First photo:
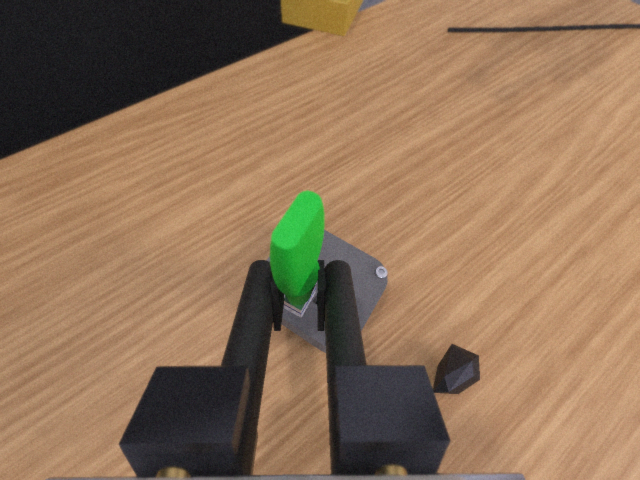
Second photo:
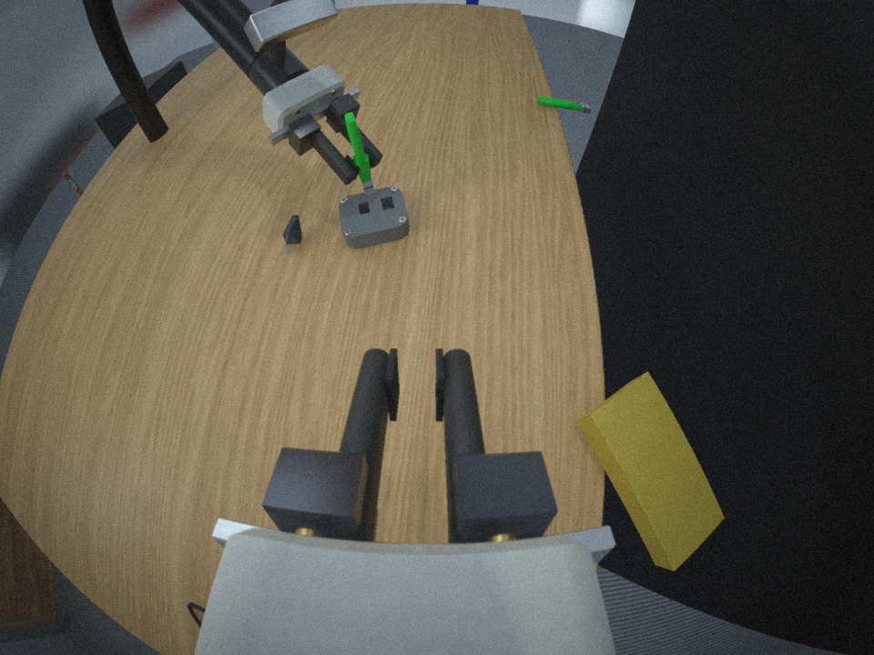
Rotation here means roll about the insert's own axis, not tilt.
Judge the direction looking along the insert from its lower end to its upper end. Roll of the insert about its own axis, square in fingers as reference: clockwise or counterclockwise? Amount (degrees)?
28.7° counterclockwise

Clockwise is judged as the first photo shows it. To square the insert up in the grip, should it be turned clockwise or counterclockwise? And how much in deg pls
28.7° counterclockwise

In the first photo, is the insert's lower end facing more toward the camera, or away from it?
away
